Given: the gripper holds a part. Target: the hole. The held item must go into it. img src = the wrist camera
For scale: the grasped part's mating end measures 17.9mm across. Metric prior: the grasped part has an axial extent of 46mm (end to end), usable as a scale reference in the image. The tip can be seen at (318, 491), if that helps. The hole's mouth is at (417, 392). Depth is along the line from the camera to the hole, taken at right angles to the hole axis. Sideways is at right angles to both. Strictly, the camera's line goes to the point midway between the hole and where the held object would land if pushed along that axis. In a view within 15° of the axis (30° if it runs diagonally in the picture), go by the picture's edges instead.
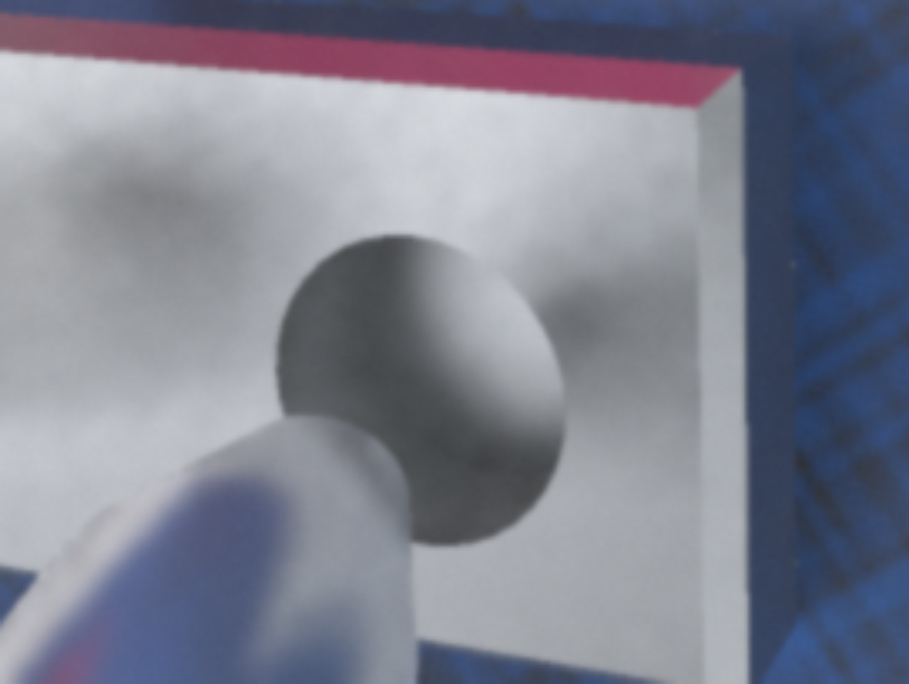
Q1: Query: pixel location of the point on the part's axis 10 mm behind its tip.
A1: (236, 631)
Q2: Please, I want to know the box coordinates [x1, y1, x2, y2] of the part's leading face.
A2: [228, 415, 409, 565]
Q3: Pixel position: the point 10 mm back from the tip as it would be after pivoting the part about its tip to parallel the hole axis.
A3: (187, 594)
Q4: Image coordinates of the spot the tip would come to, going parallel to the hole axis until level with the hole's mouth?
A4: (439, 397)
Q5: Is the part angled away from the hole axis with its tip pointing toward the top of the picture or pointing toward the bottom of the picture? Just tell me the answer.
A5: Up
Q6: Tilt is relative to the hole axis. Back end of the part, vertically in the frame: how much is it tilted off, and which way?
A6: 16°, down
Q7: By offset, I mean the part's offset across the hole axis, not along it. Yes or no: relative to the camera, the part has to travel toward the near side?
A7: No
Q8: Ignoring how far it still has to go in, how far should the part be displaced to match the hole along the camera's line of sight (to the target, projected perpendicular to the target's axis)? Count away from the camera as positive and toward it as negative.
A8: +1.1 mm
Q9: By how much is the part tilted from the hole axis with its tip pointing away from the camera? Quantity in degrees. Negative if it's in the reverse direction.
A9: 4
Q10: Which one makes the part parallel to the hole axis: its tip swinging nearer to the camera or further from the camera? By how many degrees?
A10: Nearer, 4°
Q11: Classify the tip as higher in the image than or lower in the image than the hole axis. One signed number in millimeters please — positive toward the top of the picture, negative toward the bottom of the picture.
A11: -1.1
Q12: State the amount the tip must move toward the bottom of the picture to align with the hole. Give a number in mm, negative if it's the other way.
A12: -1.1
